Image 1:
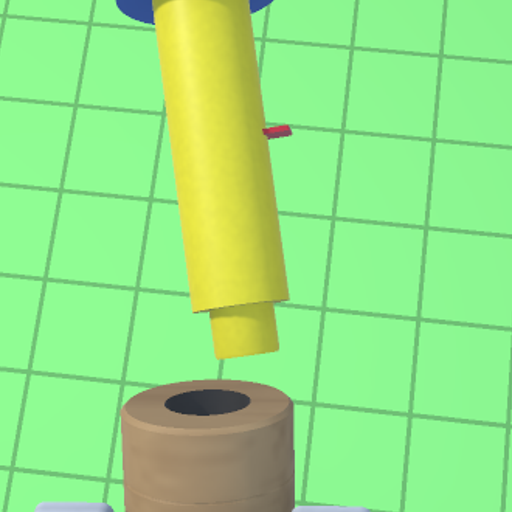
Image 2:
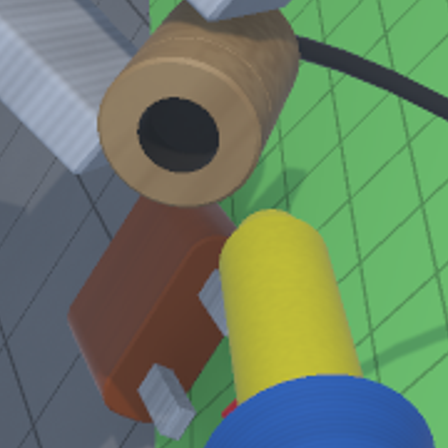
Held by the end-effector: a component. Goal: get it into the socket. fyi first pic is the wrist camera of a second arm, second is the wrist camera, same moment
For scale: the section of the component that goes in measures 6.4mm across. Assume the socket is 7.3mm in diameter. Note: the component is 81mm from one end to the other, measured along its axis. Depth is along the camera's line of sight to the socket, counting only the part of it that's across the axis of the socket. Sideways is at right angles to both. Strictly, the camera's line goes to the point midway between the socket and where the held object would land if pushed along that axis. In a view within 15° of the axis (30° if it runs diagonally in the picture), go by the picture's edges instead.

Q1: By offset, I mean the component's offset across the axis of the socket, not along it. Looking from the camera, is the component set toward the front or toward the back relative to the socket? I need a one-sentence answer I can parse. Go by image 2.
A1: It is set toward the back.
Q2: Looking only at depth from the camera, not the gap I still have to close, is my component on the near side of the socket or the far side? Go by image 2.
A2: It's on the far side.
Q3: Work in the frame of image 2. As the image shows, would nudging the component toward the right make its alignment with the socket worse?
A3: Yes
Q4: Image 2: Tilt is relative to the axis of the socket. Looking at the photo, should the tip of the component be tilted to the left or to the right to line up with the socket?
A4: To the right.
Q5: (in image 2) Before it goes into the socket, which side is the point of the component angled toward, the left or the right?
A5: It's angled toward the left.
